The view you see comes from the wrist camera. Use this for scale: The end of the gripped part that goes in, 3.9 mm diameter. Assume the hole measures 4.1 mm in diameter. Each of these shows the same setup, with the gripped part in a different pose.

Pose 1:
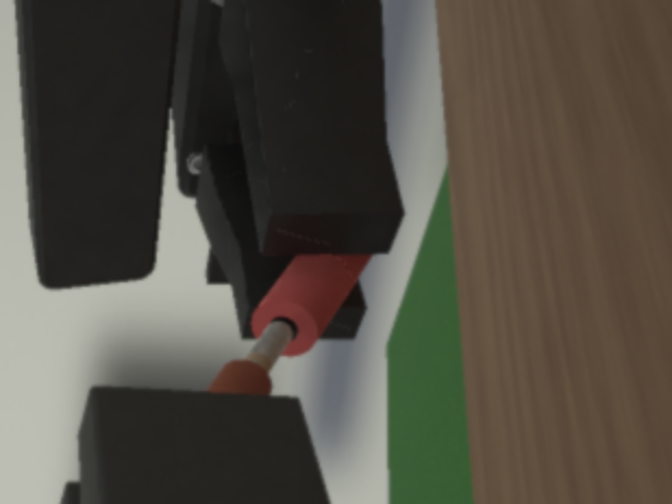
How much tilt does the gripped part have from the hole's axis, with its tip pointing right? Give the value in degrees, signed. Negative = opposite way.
-0.7
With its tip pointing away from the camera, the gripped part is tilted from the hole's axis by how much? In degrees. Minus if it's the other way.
3.5
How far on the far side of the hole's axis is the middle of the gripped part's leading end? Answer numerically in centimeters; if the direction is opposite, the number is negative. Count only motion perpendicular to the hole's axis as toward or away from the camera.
-0.30
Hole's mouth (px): [283, 329]

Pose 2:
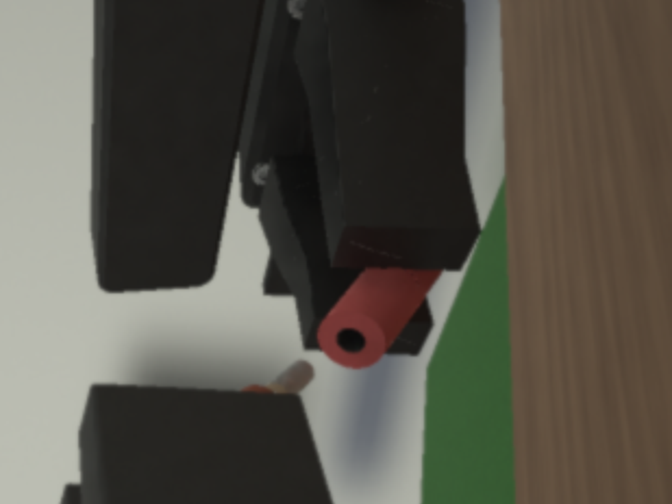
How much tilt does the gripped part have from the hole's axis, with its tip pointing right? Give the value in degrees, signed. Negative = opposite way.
5.9
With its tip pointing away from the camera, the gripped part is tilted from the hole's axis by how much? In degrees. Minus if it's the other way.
7.9
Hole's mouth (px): [350, 340]

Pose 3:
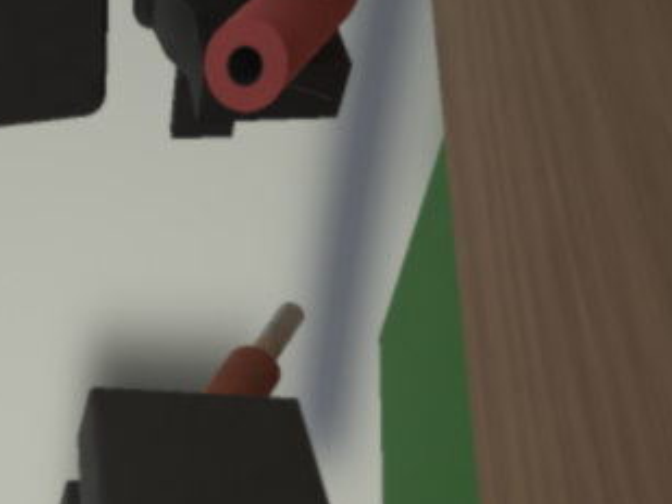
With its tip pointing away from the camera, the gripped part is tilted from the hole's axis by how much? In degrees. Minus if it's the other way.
-1.3
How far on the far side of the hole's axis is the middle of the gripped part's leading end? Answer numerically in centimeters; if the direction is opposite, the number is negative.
2.02
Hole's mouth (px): [244, 66]

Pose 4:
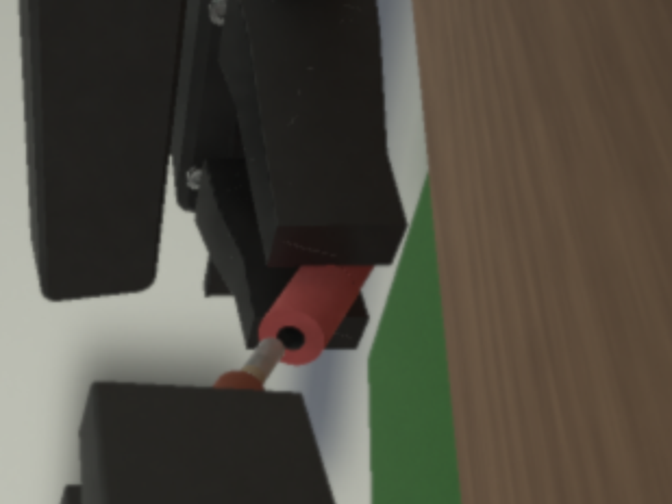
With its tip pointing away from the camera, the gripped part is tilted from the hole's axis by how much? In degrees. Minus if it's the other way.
6.1
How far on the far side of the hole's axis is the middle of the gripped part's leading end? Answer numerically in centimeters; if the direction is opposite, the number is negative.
-0.17
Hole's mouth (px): [290, 338]
